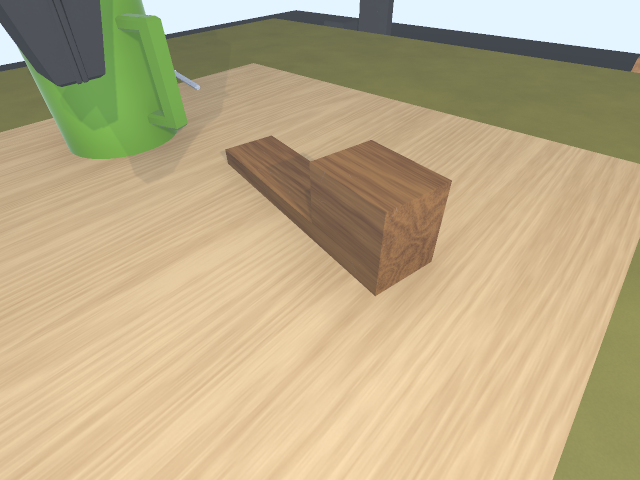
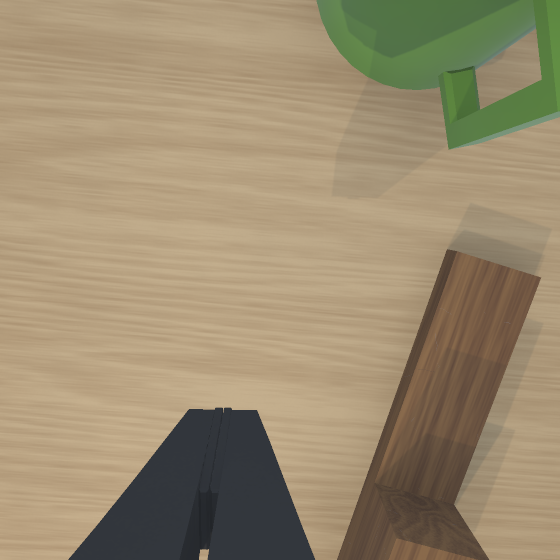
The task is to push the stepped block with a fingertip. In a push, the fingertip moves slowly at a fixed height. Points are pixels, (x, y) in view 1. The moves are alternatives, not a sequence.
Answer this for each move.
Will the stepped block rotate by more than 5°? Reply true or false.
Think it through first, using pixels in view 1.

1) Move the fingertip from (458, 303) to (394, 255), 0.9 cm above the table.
Center of mass: (338, 199)
The line of the push goes through the center of mass.
That leaves almost no lever to turn it.
Answer: false

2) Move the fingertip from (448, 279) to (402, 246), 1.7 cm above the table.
Center of mass: (338, 199)
The line of the push goes through the center of mass.
That leaves almost no lever to turn it.
Answer: false
